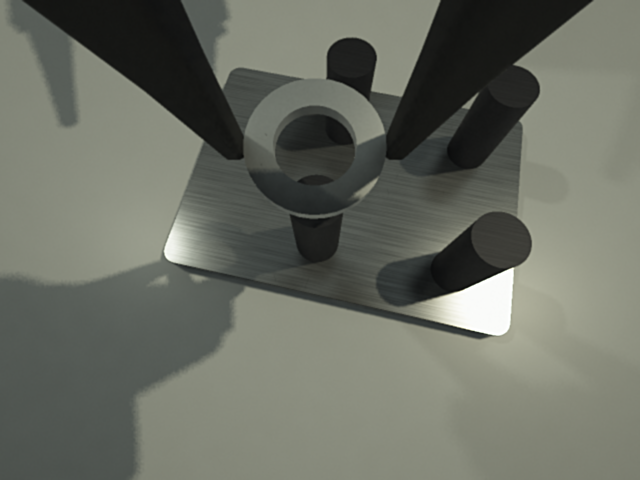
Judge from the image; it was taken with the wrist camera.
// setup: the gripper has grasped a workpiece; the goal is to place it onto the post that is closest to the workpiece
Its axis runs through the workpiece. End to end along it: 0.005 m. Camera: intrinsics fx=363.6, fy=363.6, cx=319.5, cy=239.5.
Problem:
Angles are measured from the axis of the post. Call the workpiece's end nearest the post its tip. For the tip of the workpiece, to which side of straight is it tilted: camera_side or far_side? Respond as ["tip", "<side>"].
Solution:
["tip", "far_side"]
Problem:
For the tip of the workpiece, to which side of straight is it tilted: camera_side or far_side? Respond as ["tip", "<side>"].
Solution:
["tip", "far_side"]
